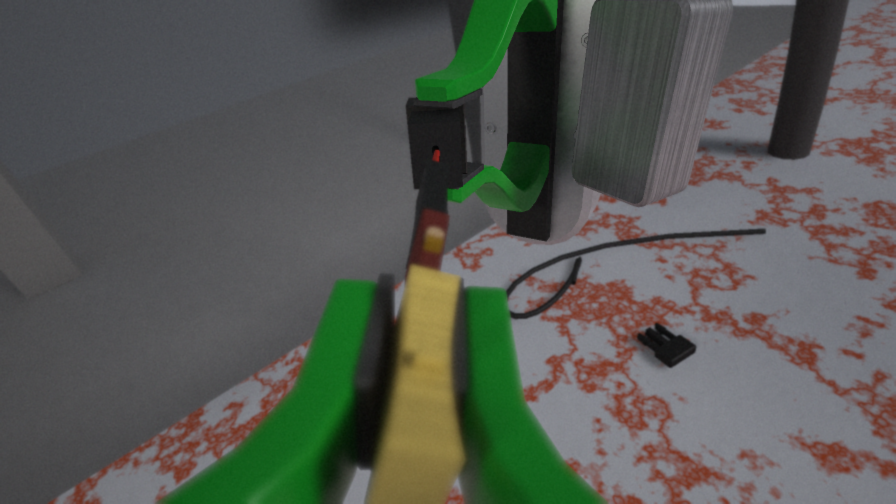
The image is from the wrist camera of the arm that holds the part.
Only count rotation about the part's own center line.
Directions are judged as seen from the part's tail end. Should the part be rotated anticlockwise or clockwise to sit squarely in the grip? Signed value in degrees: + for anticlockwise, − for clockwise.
12
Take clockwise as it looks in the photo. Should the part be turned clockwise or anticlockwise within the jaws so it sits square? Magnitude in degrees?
Anticlockwise, 12°
